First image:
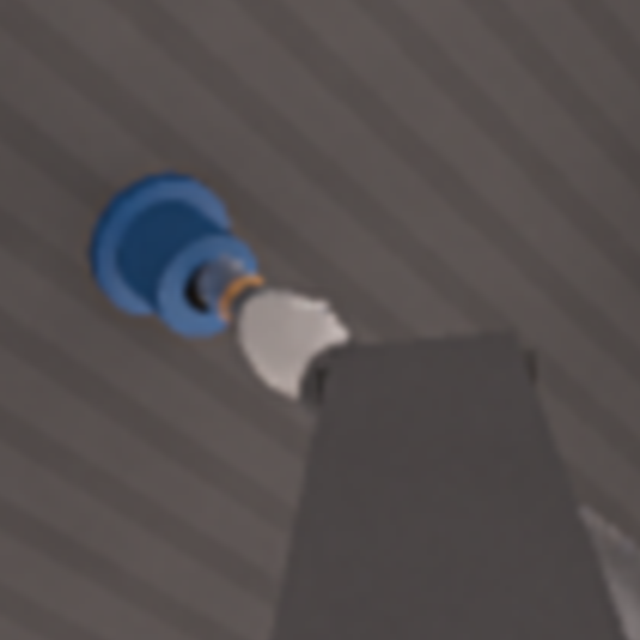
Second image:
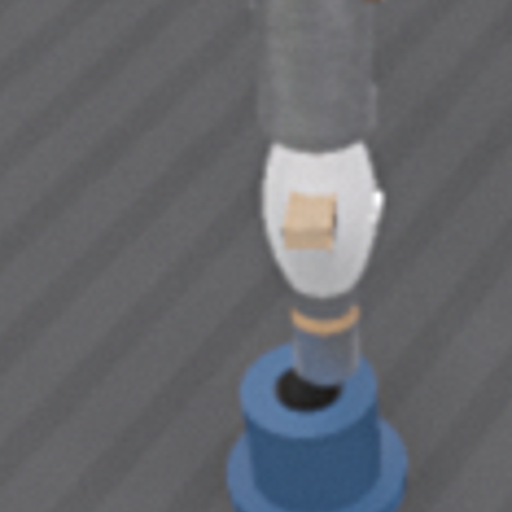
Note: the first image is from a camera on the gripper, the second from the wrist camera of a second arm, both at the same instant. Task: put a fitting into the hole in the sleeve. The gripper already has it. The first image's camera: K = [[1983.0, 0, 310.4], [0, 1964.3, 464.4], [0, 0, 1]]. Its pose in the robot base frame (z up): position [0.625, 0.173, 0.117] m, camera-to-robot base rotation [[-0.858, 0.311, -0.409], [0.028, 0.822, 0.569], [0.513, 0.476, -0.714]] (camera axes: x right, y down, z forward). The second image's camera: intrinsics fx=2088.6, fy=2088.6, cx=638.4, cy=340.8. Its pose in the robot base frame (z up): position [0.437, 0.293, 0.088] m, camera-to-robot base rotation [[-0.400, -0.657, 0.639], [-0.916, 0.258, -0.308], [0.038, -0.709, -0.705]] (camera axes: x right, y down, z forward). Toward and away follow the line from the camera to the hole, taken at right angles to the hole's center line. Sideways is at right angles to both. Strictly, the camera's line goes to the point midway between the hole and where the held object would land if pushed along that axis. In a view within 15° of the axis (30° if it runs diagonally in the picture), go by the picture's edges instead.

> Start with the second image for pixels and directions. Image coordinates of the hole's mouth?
(308, 387)
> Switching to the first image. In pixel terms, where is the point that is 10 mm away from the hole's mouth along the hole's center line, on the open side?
(260, 331)
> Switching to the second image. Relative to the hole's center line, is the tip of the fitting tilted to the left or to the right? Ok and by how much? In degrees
2° left
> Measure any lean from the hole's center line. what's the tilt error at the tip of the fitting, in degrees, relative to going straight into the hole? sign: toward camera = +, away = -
+3°
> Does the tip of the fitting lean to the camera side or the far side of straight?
It leans to the camera side, by 3°.
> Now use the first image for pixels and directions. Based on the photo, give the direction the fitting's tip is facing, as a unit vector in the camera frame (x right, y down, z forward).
[-0.47, -0.45, 0.76]
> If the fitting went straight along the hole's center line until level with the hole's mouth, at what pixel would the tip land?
(209, 271)
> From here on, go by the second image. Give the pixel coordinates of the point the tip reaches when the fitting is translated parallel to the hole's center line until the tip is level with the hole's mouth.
(328, 383)
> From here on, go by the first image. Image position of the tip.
(219, 280)
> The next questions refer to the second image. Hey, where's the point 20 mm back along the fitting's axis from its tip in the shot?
(318, 158)
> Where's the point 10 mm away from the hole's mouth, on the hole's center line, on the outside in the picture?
(298, 296)
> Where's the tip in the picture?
(326, 364)
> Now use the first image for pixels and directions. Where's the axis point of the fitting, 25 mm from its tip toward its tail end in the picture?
(348, 390)
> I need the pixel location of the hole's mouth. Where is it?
(208, 286)
